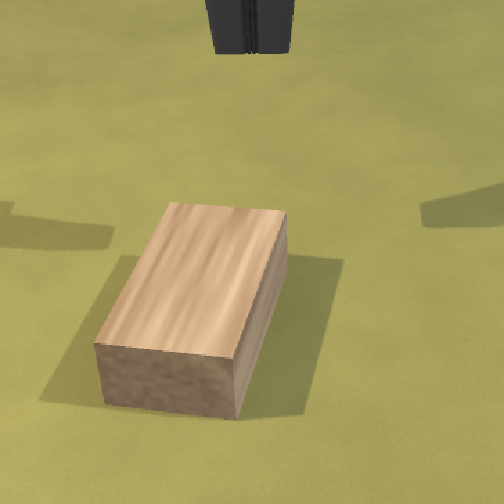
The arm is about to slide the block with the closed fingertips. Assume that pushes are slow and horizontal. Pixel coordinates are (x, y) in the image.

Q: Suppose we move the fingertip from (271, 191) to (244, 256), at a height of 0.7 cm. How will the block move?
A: It slides along with almost no turn.
